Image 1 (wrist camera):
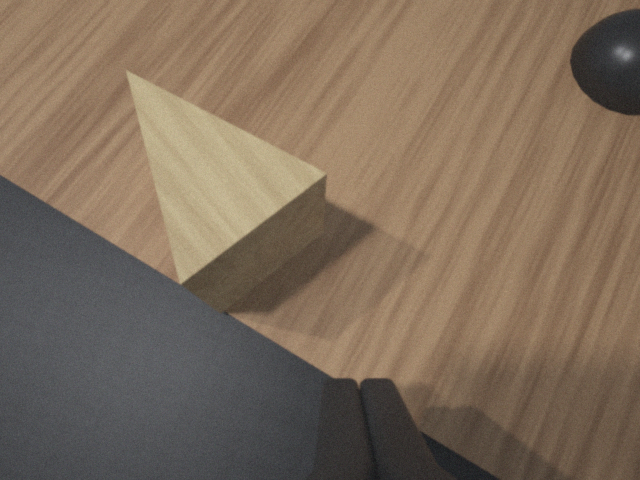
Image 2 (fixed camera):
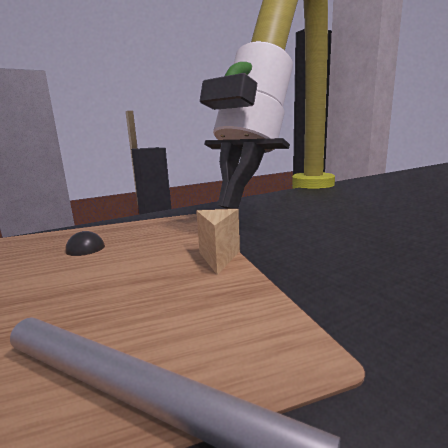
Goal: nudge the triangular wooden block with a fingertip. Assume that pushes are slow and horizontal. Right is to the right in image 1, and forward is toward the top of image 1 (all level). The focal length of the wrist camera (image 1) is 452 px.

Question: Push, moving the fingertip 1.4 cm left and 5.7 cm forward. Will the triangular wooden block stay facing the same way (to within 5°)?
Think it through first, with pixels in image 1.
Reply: The push goes from [358, 422] to [297, 184].
In image 1, it goes mostly up.
The center of mass is at [227, 205]. Projected to the push's height, it's at [218, 187].
The push's line passes right of the center of mass.
Pushing up, right of the center of mass, turns it counterclockwise.
Answer: No.

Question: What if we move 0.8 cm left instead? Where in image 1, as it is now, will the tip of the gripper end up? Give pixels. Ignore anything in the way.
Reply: [322, 422]

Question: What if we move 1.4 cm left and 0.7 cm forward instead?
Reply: [293, 389]
